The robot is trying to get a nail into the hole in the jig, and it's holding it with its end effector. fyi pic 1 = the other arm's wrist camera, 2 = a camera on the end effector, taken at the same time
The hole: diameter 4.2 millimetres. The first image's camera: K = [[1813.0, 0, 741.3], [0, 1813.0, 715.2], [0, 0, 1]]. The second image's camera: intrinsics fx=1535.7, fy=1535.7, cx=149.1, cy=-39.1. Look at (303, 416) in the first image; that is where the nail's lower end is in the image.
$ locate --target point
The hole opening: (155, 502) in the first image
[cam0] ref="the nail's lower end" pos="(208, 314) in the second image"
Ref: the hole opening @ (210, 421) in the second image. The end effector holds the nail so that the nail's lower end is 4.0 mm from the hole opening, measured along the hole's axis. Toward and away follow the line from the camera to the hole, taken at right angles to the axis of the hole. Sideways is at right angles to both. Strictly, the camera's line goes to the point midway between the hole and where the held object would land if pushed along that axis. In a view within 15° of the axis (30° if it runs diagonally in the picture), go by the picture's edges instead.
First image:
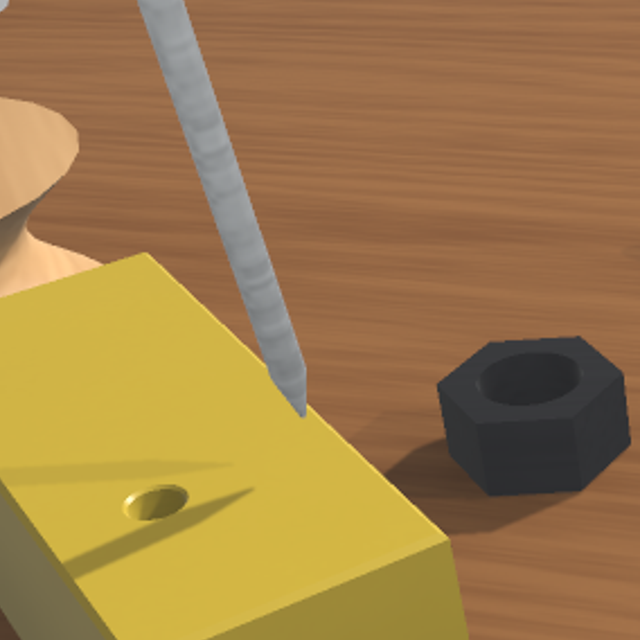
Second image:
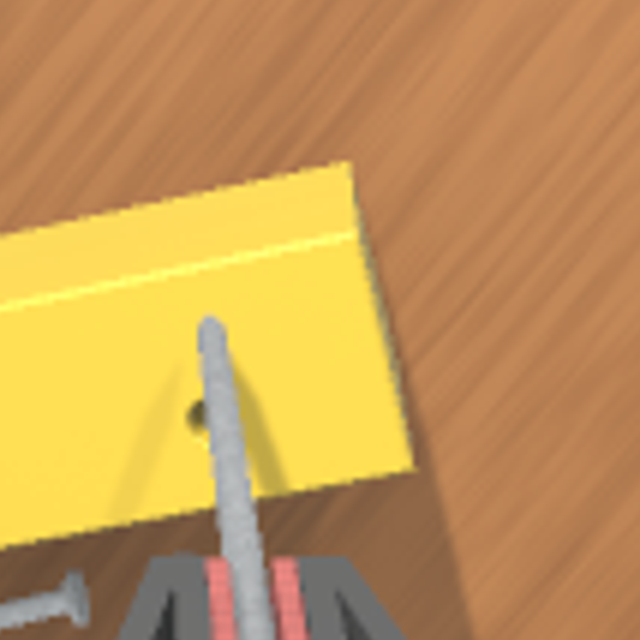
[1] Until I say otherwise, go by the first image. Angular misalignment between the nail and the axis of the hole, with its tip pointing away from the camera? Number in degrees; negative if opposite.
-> 7
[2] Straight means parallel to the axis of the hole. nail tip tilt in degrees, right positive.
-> 5
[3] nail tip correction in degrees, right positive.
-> -5
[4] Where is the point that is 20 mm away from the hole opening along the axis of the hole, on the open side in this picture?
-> (73, 241)
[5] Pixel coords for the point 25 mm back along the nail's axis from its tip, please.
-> (193, 97)
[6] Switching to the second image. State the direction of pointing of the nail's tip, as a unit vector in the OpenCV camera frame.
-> [-0.02, -0.18, 0.98]
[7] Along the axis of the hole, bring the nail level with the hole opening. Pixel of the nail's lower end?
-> (211, 300)
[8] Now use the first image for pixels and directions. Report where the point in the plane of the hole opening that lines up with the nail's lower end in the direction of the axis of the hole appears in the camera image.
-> (314, 463)
